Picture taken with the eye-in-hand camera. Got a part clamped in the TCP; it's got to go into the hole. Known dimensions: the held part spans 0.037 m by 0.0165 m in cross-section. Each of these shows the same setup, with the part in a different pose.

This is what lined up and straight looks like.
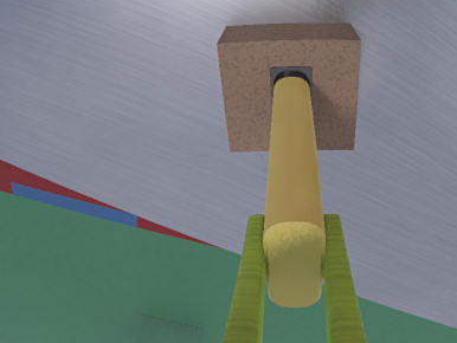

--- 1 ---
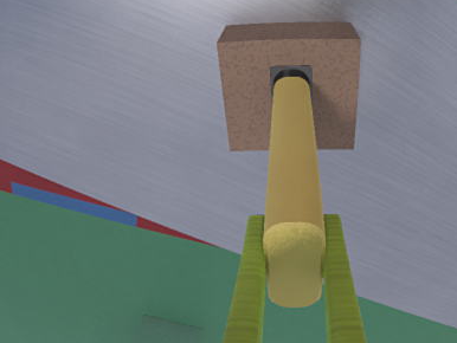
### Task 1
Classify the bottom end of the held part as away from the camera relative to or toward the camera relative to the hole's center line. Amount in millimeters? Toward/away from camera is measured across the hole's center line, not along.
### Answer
away, 0.3 mm
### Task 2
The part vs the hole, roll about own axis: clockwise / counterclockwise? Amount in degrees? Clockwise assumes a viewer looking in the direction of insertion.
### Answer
0.0 degrees
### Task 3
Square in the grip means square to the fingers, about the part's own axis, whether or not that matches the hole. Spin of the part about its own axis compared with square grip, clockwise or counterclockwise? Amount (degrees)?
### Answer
0.0 degrees
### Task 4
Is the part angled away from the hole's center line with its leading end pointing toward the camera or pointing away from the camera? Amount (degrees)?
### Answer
toward, 0.1 degrees
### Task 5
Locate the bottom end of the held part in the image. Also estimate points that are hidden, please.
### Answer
(292, 111)

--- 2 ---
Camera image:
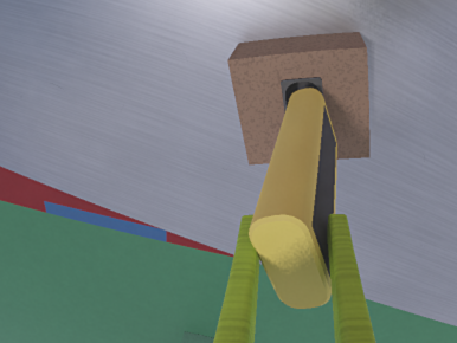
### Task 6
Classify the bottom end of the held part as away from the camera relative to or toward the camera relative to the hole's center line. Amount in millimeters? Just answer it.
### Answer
toward, 0.8 mm
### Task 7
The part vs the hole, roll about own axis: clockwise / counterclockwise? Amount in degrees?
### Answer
counterclockwise, 11.7 degrees
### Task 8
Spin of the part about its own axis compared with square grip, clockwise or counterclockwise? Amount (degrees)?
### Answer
counterclockwise, 16.9 degrees
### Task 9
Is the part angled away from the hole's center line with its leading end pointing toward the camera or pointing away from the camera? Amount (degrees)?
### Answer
away, 2.0 degrees
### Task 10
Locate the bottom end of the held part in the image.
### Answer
(314, 123)

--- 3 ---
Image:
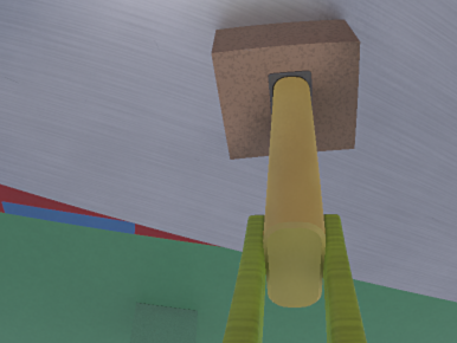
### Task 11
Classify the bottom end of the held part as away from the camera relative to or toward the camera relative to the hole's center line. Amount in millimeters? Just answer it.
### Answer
toward, 0.3 mm
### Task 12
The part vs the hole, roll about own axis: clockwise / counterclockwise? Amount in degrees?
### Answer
clockwise, 1.6 degrees
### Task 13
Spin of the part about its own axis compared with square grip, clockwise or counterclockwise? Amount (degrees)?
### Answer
0.0 degrees
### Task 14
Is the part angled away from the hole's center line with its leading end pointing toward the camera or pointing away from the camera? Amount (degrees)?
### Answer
away, 4.9 degrees
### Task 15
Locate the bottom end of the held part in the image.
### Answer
(292, 112)

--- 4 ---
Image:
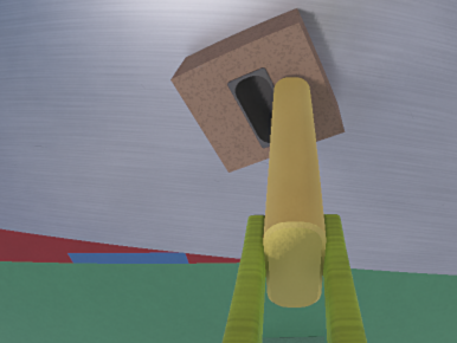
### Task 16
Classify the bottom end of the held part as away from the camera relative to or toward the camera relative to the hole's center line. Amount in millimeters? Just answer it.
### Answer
toward, 1.2 mm
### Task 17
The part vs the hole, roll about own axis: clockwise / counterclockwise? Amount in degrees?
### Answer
clockwise, 22.0 degrees
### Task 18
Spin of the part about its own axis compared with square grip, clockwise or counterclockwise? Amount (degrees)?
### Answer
clockwise, 0.5 degrees
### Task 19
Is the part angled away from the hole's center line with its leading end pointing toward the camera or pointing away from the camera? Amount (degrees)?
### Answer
away, 0.1 degrees
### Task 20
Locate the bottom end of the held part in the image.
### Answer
(292, 112)

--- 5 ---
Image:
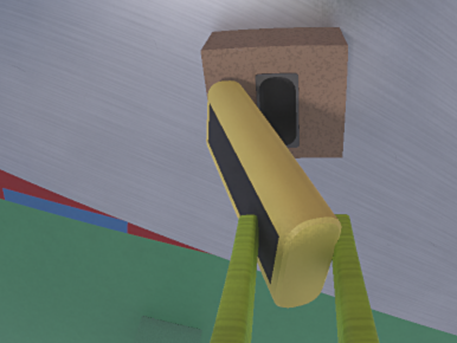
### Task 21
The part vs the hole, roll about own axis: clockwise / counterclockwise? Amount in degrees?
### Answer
clockwise, 9.7 degrees
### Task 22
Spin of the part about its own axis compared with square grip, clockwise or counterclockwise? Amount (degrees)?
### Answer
clockwise, 9.9 degrees
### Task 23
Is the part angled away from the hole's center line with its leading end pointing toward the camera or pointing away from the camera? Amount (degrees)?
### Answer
away, 3.8 degrees
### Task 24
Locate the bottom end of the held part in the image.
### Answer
(223, 116)

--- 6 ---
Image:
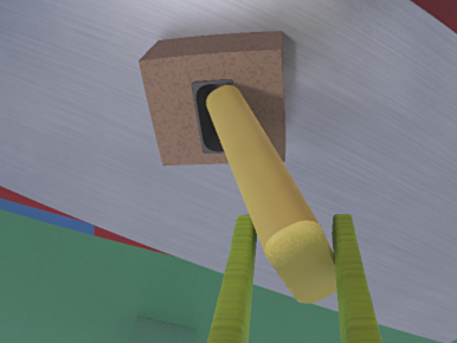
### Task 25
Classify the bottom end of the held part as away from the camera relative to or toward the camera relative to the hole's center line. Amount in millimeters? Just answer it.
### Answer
toward, 4.7 mm
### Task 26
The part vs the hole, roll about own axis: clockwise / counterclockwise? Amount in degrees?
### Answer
counterclockwise, 19.8 degrees
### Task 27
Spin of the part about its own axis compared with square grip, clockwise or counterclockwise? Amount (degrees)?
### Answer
counterclockwise, 19.8 degrees
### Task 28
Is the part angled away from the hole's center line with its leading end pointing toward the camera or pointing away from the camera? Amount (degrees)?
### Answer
away, 7.1 degrees
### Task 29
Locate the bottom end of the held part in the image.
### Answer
(234, 119)

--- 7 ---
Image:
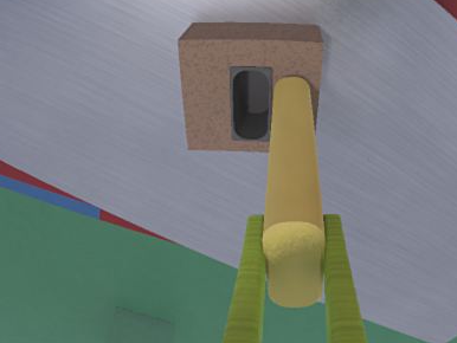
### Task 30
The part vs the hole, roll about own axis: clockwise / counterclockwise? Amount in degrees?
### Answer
counterclockwise, 5.3 degrees
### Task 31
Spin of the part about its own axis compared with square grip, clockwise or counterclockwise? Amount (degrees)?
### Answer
counterclockwise, 1.0 degrees
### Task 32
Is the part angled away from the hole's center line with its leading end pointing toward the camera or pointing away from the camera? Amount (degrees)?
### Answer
0.0 degrees
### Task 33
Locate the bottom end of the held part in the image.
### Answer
(292, 112)
